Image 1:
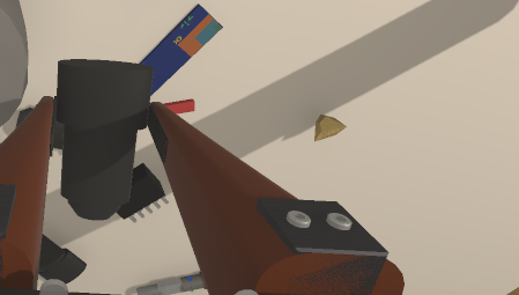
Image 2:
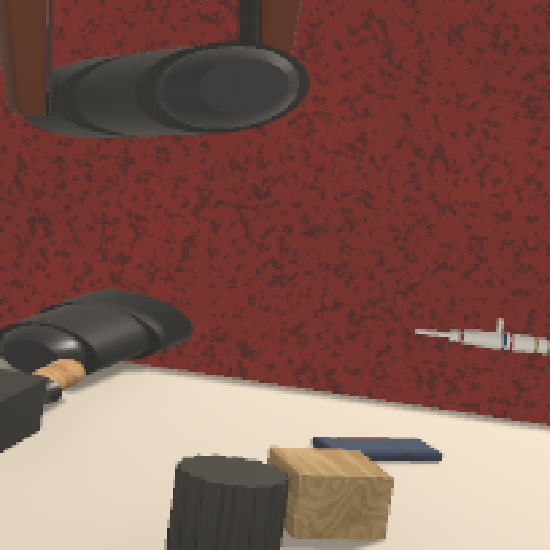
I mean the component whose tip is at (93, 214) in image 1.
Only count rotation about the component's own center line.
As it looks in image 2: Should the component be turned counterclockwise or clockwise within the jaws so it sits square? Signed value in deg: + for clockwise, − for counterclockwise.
5
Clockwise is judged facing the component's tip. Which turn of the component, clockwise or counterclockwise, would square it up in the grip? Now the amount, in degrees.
5° clockwise
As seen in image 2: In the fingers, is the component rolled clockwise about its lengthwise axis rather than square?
No
